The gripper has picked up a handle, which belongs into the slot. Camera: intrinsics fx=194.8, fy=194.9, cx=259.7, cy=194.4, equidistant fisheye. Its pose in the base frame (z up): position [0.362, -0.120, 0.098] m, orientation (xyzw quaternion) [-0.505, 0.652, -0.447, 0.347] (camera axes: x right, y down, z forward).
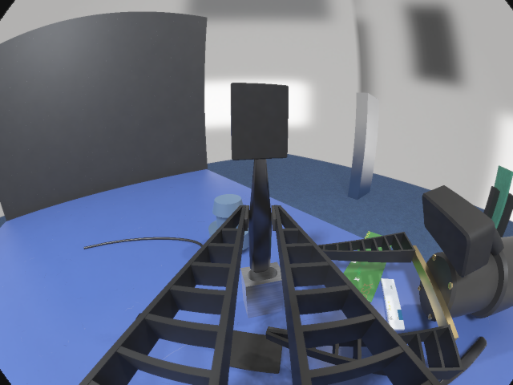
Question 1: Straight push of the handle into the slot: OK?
Yes. It's lined up and straight, so slide it straight in.

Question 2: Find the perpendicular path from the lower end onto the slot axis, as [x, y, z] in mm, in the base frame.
[0.3, -1.8, 0.0]

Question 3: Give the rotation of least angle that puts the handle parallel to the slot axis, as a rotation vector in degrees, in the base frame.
[0, 0, 0]

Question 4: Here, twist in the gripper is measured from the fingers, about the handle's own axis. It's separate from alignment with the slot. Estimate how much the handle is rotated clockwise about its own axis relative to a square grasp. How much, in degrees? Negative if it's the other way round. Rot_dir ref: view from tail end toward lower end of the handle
-14

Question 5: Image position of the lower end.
(260, 270)

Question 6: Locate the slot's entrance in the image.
(262, 273)

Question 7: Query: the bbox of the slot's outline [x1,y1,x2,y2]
[247, 266, 277, 281]

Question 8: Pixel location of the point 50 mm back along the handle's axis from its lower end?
(260, 206)

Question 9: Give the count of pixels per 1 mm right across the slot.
1.4

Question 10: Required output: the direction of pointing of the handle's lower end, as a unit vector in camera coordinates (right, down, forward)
[0.00, 0.93, 0.36]

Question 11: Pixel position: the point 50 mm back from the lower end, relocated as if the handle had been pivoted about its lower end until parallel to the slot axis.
(260, 206)

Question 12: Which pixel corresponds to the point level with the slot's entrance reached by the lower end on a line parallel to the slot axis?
(260, 274)

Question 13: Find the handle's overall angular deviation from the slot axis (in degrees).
0°
